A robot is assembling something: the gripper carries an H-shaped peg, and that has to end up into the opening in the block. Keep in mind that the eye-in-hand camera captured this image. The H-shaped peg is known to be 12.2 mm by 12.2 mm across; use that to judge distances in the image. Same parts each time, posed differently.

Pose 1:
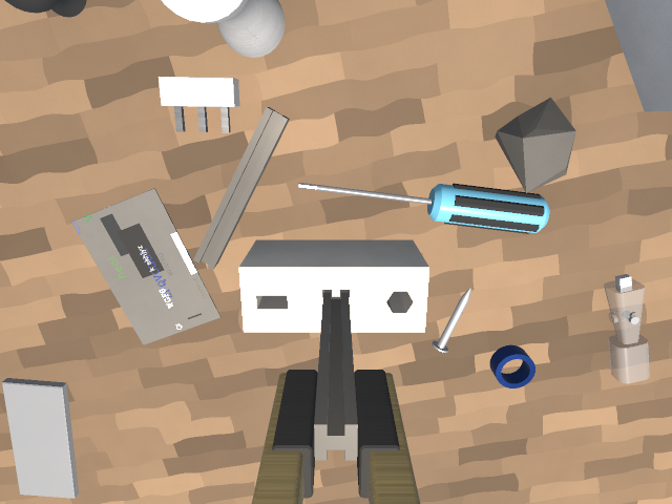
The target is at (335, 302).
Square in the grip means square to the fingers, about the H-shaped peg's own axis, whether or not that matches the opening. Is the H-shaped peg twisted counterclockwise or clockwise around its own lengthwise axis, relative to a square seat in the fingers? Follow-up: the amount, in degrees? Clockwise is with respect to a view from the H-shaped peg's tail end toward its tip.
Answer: 0 degrees

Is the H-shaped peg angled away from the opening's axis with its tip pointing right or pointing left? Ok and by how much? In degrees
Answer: 0 degrees
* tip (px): (335, 303)
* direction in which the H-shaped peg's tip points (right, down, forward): [0.00, -0.30, 0.95]
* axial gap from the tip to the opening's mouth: 1.8 mm

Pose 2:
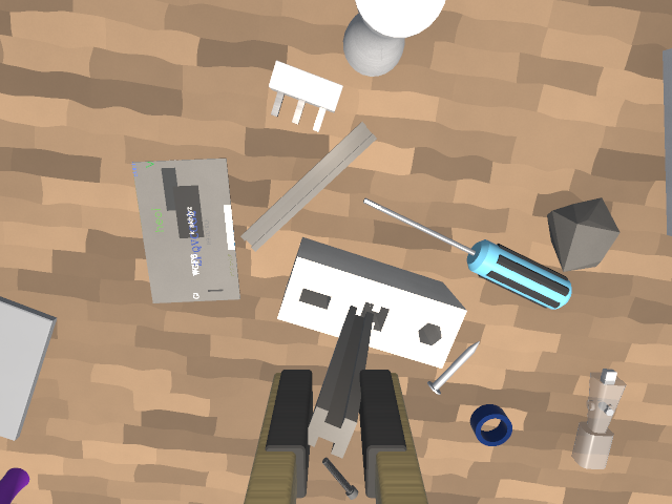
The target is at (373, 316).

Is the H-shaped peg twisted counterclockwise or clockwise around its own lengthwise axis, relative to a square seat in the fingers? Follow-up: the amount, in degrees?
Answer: clockwise, 19 degrees

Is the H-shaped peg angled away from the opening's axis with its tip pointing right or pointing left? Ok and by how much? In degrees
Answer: right, 8 degrees
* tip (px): (357, 320)
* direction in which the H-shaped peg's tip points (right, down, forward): [0.13, -0.18, 0.97]
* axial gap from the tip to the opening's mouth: 9.4 mm

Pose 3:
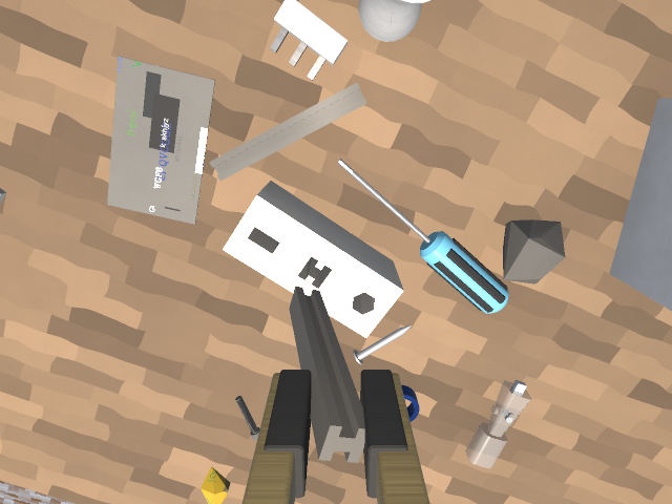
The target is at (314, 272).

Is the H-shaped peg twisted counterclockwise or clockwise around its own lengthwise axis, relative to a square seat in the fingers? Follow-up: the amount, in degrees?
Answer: clockwise, 16 degrees

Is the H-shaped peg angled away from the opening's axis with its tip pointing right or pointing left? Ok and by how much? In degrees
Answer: left, 11 degrees
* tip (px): (304, 299)
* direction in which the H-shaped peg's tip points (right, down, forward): [-0.19, -0.34, 0.92]
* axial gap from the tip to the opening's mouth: 21.5 mm

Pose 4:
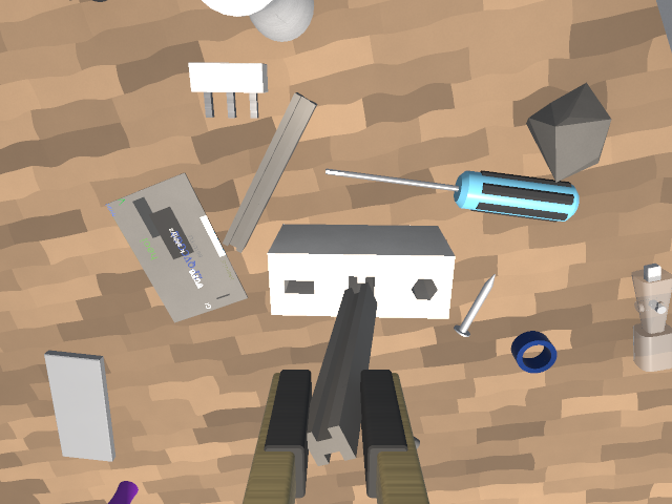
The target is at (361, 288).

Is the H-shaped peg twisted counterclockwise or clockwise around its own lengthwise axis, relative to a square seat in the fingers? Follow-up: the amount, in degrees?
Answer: counterclockwise, 24 degrees

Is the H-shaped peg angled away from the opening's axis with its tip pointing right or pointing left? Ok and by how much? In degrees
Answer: right, 6 degrees
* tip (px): (361, 296)
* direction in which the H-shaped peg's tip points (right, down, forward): [0.15, -0.36, 0.92]
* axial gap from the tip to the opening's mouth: 9.4 mm

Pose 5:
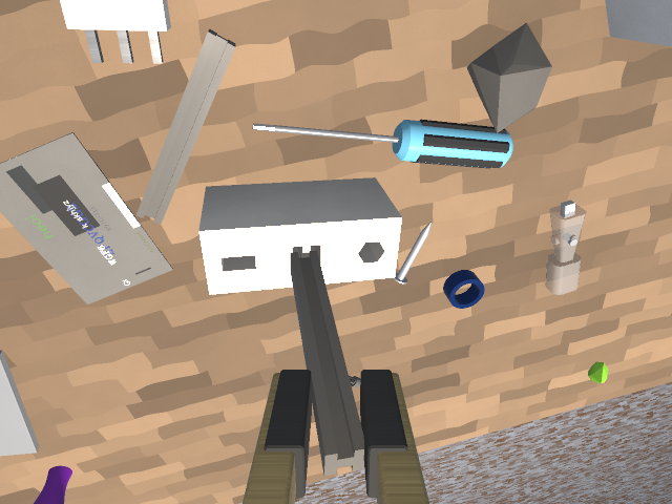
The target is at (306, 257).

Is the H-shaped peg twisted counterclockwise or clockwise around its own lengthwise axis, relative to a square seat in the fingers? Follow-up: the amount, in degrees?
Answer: clockwise, 2 degrees
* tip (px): (303, 261)
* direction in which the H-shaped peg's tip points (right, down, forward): [-0.19, -0.61, 0.77]
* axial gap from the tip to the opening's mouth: 5.1 mm

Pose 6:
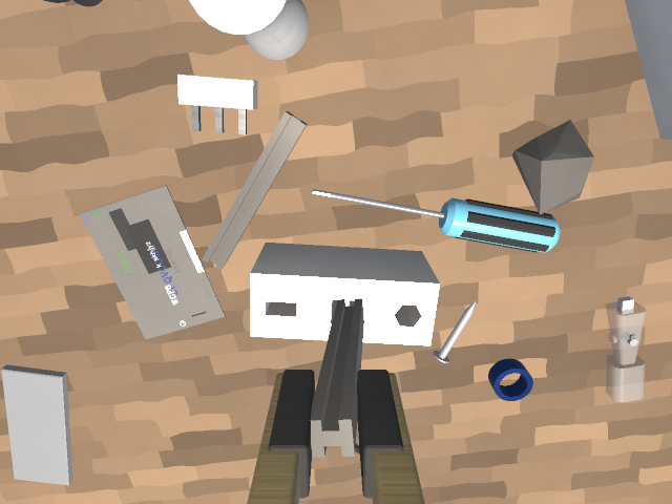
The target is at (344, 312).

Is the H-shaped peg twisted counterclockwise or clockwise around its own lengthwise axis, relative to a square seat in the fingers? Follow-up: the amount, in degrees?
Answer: counterclockwise, 5 degrees

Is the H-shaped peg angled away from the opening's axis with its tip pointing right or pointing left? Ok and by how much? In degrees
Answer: right, 5 degrees
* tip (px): (350, 310)
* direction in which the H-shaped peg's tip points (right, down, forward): [0.09, -0.25, 0.96]
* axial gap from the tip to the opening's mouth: 1.5 mm

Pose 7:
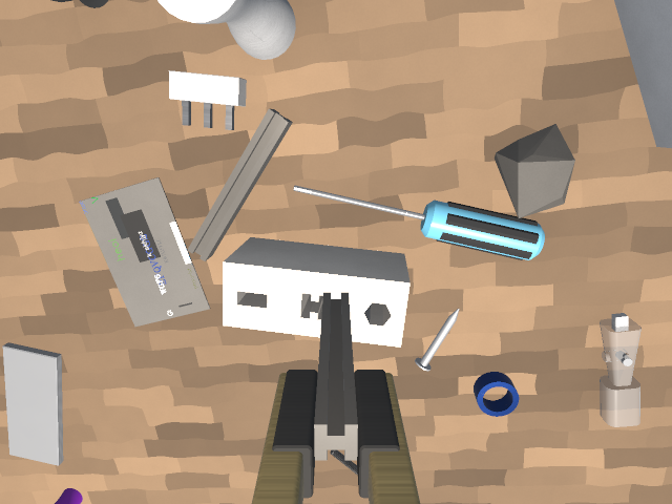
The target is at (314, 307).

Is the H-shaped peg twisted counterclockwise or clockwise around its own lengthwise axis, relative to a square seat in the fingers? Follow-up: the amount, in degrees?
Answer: 0 degrees

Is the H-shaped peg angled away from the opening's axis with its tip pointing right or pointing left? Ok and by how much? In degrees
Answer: left, 6 degrees
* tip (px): (336, 303)
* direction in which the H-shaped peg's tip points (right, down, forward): [0.00, -0.30, 0.95]
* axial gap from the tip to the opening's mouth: 1.4 mm

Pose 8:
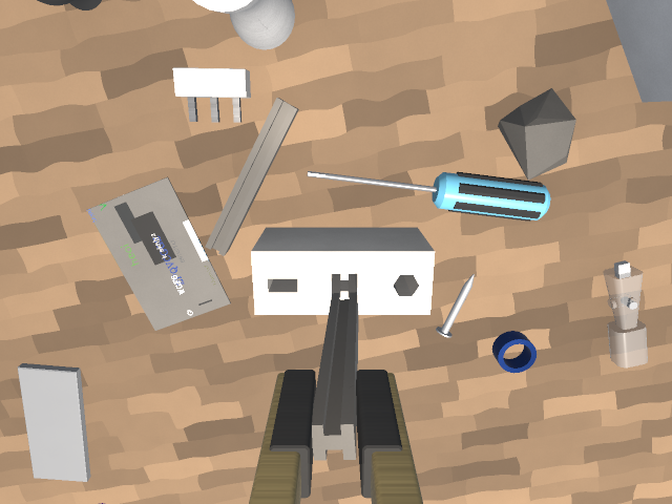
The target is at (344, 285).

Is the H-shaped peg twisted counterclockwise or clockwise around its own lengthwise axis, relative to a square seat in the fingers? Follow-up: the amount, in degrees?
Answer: counterclockwise, 4 degrees

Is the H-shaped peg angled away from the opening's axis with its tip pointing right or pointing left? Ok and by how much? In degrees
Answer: right, 3 degrees
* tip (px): (345, 304)
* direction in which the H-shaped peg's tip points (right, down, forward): [0.06, -0.30, 0.95]
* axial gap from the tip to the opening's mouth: 11.5 mm
